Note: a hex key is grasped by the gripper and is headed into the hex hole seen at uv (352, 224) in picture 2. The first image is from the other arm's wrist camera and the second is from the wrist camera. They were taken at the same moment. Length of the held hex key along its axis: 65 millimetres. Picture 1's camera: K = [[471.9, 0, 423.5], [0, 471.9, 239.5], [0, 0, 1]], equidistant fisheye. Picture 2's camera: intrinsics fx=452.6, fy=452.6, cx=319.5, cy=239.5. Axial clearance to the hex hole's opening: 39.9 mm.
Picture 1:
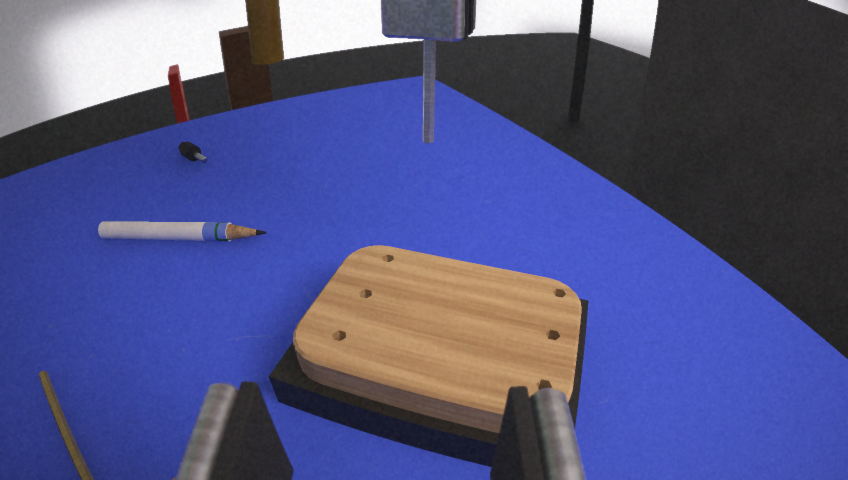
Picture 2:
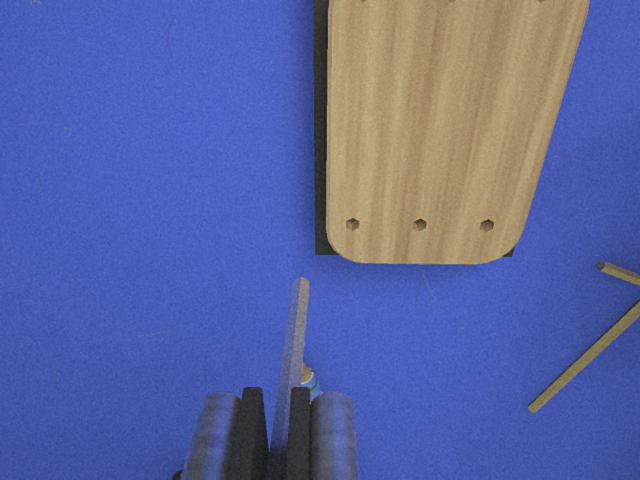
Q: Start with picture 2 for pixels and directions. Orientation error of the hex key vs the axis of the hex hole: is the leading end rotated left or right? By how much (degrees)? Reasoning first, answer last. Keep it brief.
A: Leading end at (301, 283)
30 mm back along its center line: (286, 411)
If it were straight, that would be at (291, 411)
The difference has a component of 4.2 px left
At about 6.72 px/mm, that's 4.2 / 6.72 = 0.6 mm
Its tail end leans asin(0.6 / 30) = 1° that way, so its leading end points right
=> right, 1 deg

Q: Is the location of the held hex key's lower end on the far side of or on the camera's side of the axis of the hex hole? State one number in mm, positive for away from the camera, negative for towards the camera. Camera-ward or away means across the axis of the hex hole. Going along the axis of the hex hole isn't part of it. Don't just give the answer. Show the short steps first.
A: Picture 2: leading end at (301, 283), hex hole at (352, 224)
Picture 1: leading end at (428, 141), hex hole at (388, 258)
Let g be the gap along the axis, d the offset away from picture 2's camera, and s the offset to the right in picture 2
s ≈ -12.3 mm
In picture 2 it looks 11.2 mm out along the axis: 0.53 g + 0.85 d + 0.08 s = 11.2
In picture 1 it looks 36.0 mm out along the axis: 0.79 g + 0.24 d - 0.57 s = 36.0
Solving: g = 39.9 mm, d = -10.5 mm
=> -10.5

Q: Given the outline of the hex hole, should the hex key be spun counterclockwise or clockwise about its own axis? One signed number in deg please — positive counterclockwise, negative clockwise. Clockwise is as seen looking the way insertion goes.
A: 0

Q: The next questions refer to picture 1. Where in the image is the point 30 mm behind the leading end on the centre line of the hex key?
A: (429, 48)

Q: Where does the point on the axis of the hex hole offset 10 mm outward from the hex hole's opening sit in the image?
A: (386, 234)

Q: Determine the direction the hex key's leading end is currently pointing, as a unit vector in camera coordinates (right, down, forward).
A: [-0.01, 0.82, 0.57]

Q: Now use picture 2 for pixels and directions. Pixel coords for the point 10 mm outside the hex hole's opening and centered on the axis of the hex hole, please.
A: (354, 243)

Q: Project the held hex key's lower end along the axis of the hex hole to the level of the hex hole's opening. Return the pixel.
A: (309, 192)

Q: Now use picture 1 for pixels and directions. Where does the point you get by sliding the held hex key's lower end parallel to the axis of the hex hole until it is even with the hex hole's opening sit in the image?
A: (427, 243)

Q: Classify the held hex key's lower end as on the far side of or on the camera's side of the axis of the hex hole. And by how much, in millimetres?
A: far side, 8.0 mm
